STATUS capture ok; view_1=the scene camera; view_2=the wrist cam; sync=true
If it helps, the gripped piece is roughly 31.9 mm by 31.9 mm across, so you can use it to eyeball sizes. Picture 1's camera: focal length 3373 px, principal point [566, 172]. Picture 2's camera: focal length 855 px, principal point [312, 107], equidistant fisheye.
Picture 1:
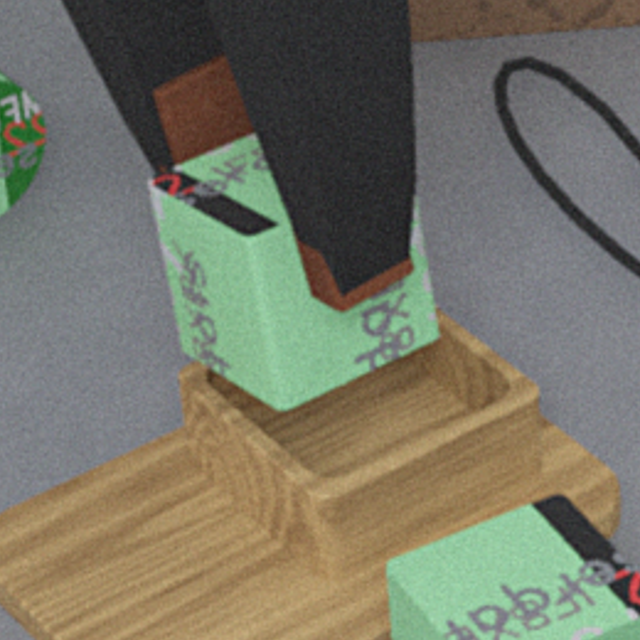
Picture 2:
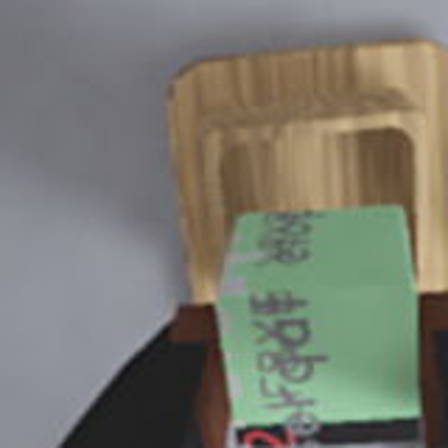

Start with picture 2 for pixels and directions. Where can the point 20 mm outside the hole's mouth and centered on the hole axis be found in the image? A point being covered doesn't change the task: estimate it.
[338, 269]
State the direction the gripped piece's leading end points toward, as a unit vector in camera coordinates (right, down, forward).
[0.03, -0.29, 0.96]
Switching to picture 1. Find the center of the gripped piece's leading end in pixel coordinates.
[310, 343]
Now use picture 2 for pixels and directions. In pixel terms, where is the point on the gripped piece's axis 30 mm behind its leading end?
[322, 368]
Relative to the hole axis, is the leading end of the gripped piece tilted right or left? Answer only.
Right
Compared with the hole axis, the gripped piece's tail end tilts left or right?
Left
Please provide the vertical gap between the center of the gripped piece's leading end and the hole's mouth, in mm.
11 mm
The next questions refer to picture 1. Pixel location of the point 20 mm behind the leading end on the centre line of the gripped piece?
[290, 236]
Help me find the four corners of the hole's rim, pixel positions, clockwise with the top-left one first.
[193, 372], [385, 283], [522, 389], [326, 486]
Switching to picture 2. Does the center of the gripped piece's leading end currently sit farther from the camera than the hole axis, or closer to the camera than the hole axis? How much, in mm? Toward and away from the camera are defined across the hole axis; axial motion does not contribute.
Farther, 7 mm
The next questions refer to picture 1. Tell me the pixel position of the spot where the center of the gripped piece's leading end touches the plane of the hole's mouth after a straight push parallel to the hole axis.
[315, 394]
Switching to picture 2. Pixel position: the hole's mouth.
[322, 225]
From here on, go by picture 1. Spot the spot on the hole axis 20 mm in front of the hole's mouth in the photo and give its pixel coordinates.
[348, 283]
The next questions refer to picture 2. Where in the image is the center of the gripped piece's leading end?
[325, 282]
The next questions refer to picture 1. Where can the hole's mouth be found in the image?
[357, 380]
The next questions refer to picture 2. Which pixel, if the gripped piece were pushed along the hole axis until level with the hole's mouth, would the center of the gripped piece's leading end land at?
[317, 258]
